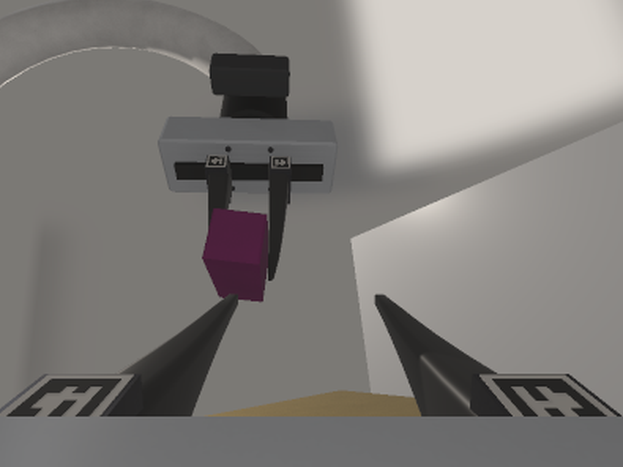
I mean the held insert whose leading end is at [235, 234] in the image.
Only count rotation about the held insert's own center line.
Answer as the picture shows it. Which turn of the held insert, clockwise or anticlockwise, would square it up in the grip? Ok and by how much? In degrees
7.2 deg anticlockwise
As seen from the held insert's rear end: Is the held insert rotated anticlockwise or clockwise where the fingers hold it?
Anticlockwise
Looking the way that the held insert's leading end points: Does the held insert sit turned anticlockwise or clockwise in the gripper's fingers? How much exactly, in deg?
7.2 deg anticlockwise
